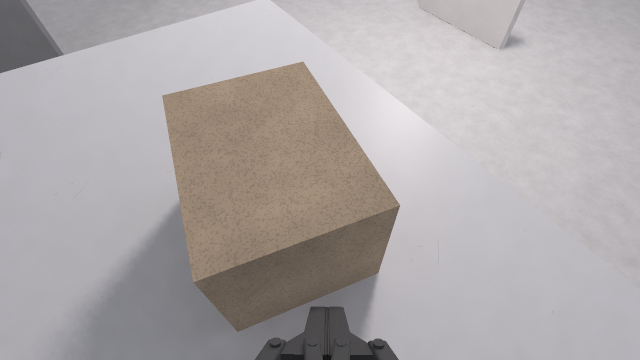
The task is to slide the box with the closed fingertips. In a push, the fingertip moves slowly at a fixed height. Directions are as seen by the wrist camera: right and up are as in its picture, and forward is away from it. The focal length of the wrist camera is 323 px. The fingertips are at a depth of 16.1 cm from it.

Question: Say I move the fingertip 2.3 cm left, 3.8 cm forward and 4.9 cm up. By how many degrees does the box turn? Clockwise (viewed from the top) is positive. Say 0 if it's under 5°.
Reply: 0
